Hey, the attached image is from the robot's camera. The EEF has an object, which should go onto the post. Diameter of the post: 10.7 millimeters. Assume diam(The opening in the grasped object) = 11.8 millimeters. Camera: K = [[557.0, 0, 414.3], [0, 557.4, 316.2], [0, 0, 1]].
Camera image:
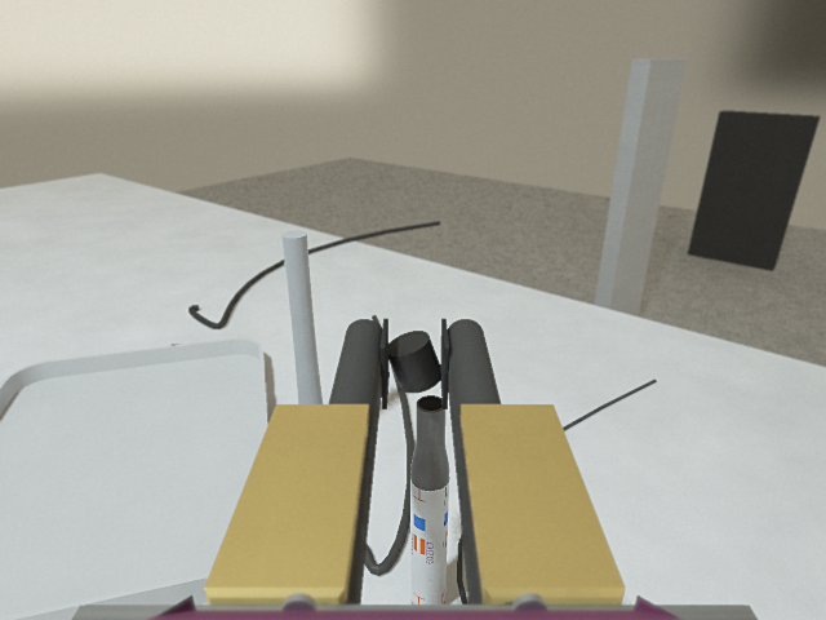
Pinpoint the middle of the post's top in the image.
[431, 403]
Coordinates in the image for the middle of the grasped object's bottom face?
[422, 380]
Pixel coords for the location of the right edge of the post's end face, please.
[446, 403]
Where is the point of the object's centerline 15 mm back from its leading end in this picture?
[407, 343]
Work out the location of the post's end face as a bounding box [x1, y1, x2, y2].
[416, 394, 446, 412]
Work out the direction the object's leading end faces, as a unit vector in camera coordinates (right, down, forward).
[0.32, 0.85, 0.42]
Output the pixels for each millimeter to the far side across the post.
1.6
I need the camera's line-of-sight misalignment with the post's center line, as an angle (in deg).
55°
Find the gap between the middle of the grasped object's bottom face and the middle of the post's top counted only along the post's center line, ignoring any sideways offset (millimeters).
12 mm
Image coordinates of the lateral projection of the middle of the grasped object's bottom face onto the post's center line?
[431, 374]
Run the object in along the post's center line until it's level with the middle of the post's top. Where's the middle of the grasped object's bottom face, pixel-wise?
[422, 409]
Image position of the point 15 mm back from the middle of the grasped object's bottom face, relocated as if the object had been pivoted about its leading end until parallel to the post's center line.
[422, 341]
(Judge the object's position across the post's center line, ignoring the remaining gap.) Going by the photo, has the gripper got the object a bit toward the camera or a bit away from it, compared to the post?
A bit toward the camera, 4 mm.
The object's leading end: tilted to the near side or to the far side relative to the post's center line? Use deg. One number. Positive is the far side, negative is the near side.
1
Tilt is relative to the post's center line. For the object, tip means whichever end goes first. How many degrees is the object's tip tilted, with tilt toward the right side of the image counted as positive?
19°
